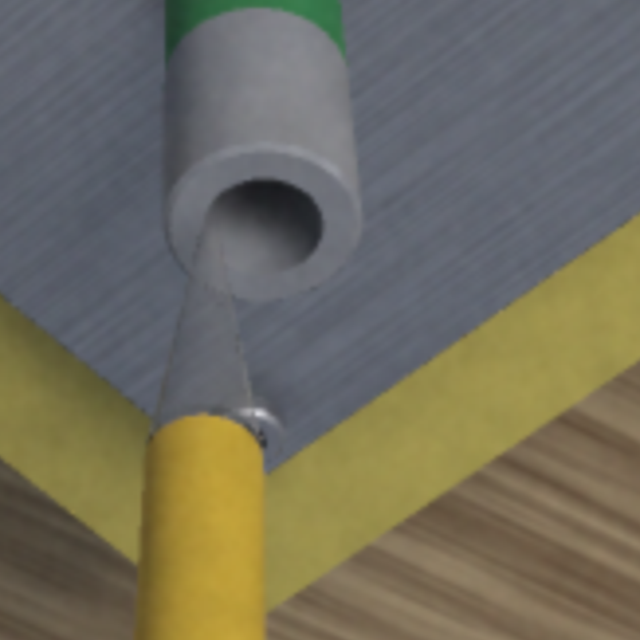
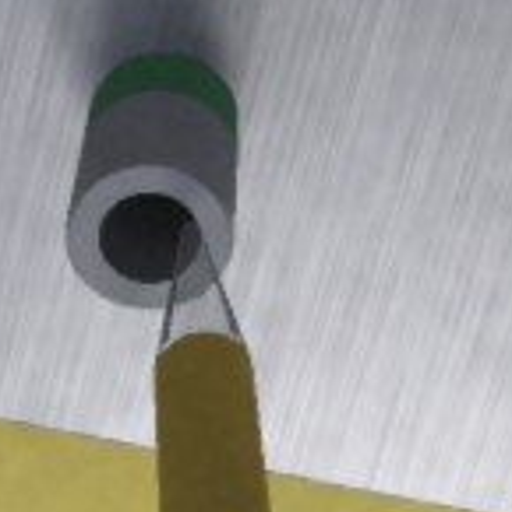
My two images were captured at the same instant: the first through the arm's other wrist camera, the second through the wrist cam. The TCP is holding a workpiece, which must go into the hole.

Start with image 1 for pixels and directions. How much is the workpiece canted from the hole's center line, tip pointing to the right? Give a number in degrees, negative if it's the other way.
1
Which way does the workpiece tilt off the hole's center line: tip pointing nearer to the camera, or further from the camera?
further
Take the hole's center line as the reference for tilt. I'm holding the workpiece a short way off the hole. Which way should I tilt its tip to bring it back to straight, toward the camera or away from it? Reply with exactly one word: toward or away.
toward
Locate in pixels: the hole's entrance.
(263, 227)
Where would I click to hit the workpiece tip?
(209, 237)
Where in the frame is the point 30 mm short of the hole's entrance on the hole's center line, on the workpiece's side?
(282, 618)
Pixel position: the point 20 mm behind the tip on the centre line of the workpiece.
(203, 459)
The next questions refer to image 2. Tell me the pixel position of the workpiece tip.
(191, 228)
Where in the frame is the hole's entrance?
(149, 238)
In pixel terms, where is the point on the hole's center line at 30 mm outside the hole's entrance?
(125, 441)
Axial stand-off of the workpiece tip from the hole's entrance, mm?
1.5 mm
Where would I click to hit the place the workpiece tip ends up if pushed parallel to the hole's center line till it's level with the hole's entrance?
(191, 220)
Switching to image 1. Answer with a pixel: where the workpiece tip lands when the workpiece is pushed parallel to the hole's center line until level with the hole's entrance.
(208, 221)
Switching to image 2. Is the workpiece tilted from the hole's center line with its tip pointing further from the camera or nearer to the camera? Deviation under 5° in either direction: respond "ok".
ok
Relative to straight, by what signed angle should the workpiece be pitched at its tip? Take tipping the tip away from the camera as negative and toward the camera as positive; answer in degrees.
-3°
